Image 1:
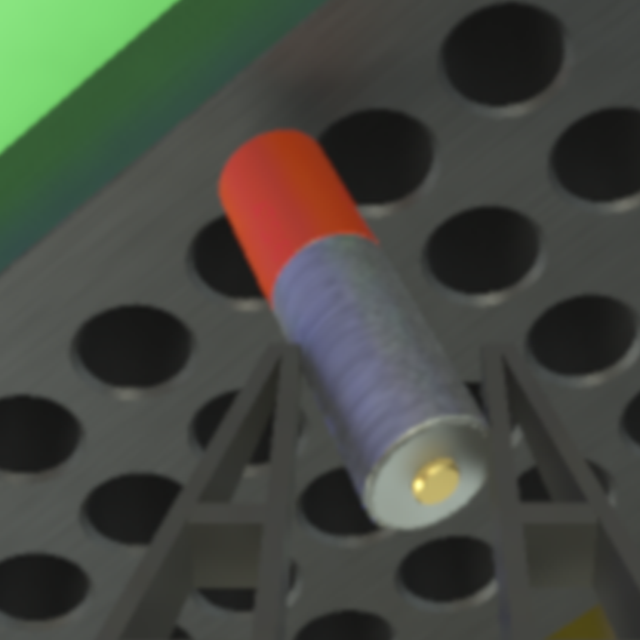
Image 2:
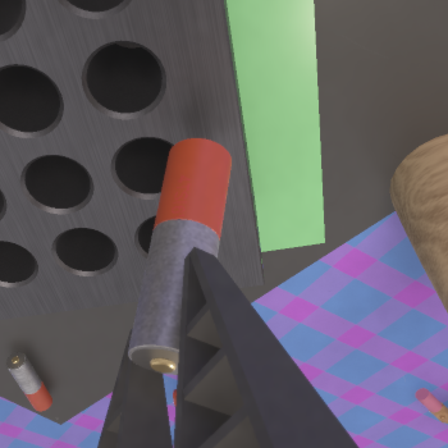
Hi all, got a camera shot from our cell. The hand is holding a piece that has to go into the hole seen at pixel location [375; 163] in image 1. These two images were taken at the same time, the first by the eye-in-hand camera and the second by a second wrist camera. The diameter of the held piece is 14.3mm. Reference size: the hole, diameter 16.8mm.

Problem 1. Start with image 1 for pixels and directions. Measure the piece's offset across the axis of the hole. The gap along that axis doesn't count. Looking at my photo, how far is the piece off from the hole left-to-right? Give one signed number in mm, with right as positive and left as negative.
-14 mm
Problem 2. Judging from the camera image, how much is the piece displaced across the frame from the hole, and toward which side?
14 mm toward the left
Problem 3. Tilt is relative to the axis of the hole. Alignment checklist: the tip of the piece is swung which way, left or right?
left
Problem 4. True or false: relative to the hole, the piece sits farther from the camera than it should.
False
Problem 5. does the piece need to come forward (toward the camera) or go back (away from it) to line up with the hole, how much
back, 6 mm
